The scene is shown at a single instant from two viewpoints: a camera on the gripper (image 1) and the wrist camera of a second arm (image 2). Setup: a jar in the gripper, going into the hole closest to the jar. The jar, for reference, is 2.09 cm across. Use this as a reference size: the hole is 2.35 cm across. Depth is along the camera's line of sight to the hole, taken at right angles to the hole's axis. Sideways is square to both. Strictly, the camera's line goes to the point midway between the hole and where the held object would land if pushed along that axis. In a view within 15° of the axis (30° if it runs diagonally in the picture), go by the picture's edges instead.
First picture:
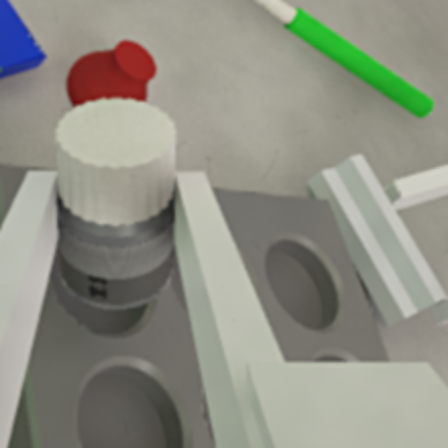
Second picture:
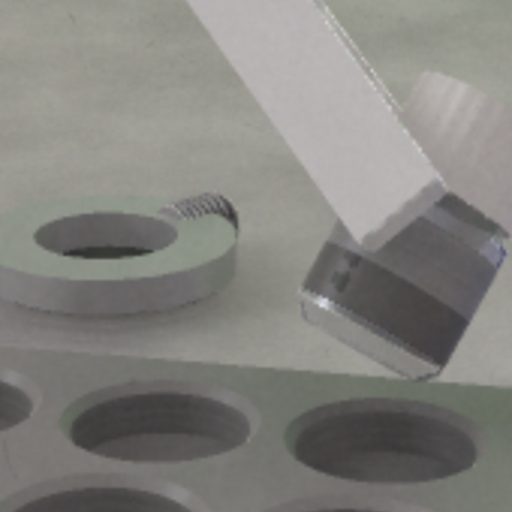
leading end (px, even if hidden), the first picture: [115, 275]
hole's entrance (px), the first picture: [104, 275]
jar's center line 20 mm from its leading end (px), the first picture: [116, 193]
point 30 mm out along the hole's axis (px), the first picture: [191, 207]
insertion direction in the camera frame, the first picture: [-0.54, 0.53, 0.66]
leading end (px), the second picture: [360, 350]
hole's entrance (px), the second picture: [385, 438]
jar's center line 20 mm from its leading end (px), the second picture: [437, 209]
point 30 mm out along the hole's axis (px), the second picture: [395, 207]
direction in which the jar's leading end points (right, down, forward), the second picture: [-0.48, 0.86, 0.14]
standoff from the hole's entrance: 10 mm
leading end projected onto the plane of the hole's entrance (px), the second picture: [358, 421]
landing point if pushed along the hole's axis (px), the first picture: [89, 295]

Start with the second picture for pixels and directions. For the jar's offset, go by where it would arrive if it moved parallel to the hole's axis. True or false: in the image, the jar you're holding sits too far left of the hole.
True

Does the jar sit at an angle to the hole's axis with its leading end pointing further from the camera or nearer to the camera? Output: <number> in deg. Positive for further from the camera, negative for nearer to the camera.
-24

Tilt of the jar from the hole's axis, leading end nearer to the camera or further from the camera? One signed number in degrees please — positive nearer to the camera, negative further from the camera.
24

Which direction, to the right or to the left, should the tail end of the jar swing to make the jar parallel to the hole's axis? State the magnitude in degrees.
27 deg left

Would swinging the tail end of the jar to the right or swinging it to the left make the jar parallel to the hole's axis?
left

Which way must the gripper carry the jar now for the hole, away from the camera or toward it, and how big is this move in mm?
Toward the camera, 5 mm.
